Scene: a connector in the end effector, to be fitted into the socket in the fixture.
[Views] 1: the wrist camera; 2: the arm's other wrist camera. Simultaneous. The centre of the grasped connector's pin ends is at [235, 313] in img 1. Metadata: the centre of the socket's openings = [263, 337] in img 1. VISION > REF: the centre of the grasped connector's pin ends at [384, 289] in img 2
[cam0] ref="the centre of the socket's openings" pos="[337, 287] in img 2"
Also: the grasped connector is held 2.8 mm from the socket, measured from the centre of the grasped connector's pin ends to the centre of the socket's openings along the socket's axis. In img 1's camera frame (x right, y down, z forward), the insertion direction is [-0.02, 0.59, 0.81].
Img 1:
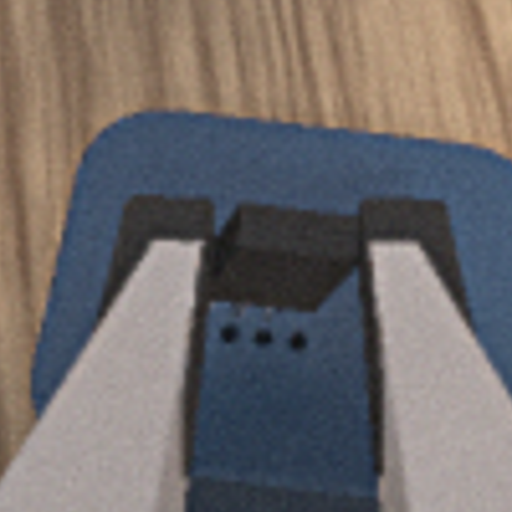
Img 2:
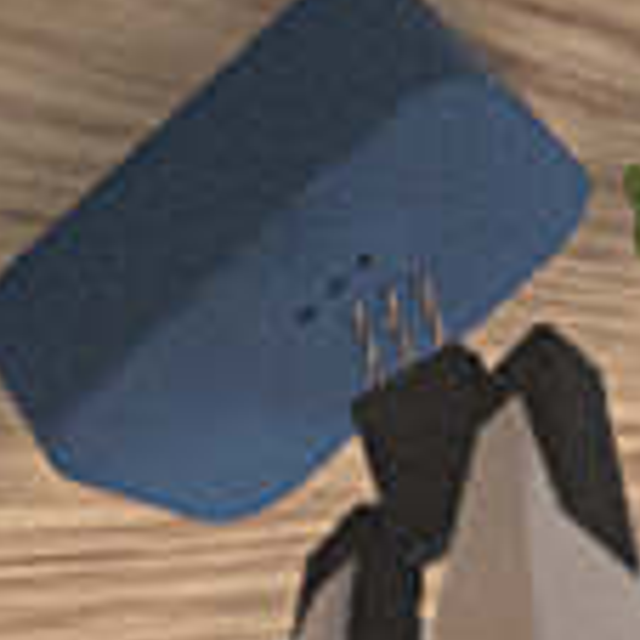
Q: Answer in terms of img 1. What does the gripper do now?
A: Swing the connector's back end 15 degrees left and 6 degrees away from the camera, pivoting on its tip. Roll it 7 degrees clockwise, as seen from its back end. Shift the connector 2.9 mm right and 1.5 mm toward the camera. Then push it straight in.
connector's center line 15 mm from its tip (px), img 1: [274, 264]
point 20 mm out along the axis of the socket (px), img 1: [262, 251]
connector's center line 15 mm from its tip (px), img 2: [434, 437]
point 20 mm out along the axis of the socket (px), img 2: [461, 453]
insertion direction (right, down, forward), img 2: [-0.56, -0.66, 0.50]
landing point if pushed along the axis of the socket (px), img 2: [367, 267]
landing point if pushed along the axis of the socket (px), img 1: [235, 324]
